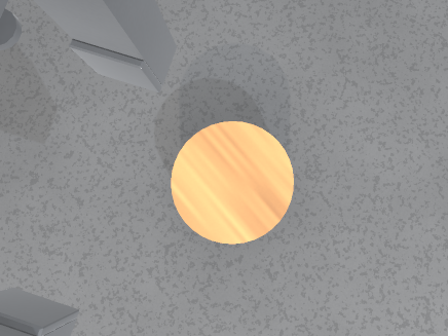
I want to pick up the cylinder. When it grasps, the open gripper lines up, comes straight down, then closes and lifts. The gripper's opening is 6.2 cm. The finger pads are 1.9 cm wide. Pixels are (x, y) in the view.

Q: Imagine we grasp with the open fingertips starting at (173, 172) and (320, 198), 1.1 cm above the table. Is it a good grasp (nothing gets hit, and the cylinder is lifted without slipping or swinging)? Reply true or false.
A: true
